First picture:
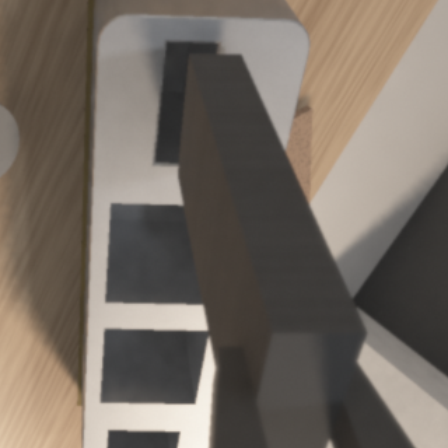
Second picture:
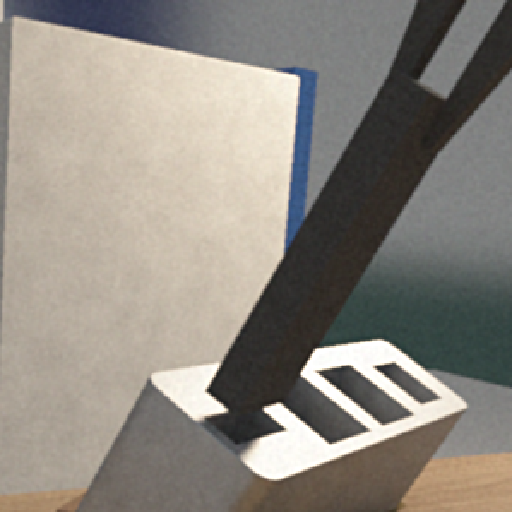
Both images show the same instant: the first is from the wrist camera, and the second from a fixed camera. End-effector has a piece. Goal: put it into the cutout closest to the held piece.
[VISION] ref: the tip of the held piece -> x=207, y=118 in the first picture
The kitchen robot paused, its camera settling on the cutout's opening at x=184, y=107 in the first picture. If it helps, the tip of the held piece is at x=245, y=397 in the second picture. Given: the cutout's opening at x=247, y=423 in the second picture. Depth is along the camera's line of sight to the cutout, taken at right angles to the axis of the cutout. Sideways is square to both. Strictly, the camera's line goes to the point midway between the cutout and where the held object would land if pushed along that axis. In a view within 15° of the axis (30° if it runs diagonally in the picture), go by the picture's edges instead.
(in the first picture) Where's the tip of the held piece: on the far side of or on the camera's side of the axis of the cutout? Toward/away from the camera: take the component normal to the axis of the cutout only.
Far side

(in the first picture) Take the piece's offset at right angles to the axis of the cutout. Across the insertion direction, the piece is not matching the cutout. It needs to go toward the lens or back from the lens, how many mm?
Toward the lens, 2.2 mm.

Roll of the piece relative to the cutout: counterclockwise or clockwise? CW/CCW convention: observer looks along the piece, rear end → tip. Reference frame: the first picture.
Counterclockwise

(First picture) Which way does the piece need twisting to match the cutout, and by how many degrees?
Clockwise, 2°
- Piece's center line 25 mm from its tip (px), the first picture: x=219, y=158
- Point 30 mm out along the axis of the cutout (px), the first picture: x=196, y=154
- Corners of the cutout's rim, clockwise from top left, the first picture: x=166, y=42, x=218, y=43, x=200, y=165, x=154, y=164
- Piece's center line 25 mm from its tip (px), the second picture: x=280, y=338
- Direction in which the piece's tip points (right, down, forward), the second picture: [-0.49, 0.79, 0.37]
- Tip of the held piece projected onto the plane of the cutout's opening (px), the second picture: x=235, y=413
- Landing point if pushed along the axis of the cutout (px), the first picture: x=204, y=108
